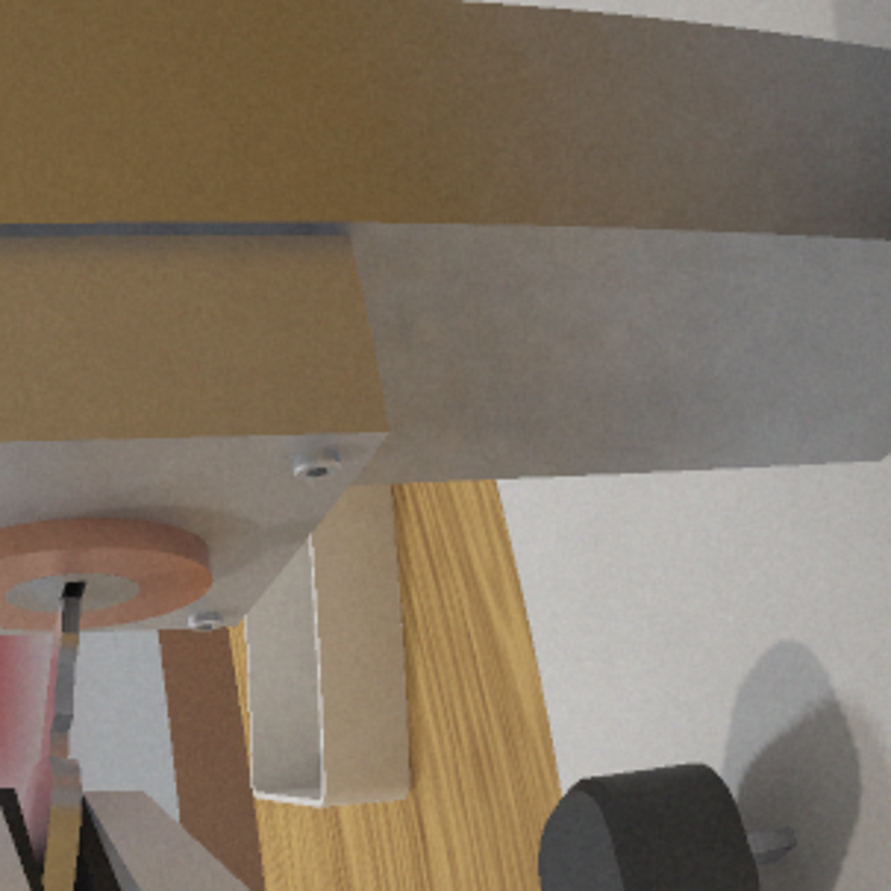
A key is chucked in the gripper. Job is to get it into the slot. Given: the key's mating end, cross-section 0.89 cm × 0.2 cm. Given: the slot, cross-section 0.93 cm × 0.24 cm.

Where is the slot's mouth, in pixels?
(72, 593)
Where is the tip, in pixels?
(70, 600)
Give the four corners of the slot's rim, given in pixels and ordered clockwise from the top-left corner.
(65, 581), (87, 580), (78, 605), (58, 605)
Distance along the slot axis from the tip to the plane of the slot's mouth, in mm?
0.3 mm
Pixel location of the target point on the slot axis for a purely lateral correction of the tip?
(72, 596)
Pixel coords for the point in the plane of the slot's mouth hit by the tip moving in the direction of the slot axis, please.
(70, 597)
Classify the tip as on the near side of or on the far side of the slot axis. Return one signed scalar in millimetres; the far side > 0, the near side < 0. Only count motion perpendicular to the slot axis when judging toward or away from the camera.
+1.5
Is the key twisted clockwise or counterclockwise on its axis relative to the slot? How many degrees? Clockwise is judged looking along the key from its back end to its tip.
Clockwise, 4°
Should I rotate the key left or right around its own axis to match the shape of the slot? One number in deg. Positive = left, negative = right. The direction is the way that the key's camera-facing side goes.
+4
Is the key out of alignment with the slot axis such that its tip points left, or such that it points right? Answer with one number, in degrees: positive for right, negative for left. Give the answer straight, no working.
+8
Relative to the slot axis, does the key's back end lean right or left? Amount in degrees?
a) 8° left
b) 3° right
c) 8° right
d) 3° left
a
